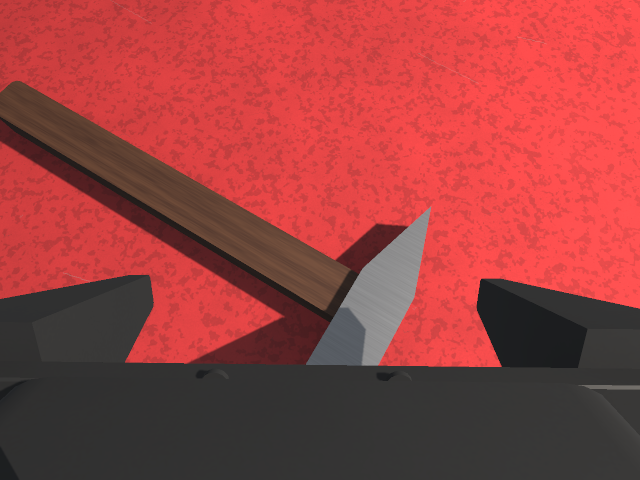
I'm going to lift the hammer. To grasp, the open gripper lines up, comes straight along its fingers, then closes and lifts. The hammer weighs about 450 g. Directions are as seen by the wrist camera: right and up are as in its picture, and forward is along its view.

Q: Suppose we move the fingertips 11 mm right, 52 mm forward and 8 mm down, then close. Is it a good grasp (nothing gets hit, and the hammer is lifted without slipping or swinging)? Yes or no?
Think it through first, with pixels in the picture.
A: Open fingertips: (223, 293) and (458, 295)
Their height above the table: 19 mm
Way in: clear.
The fingers overlap it by 13 mm from their tips.
They meet a corner or a slope.
That's too steep for friction to hold.
Answer: No

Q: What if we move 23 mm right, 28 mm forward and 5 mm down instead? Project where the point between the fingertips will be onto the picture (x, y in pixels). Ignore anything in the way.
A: (375, 295)

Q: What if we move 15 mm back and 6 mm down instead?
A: (313, 318)

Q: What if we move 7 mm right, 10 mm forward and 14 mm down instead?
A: (333, 327)

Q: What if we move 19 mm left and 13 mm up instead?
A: (255, 250)

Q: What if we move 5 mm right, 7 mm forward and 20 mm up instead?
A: (330, 231)

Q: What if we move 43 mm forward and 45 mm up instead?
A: (315, 173)
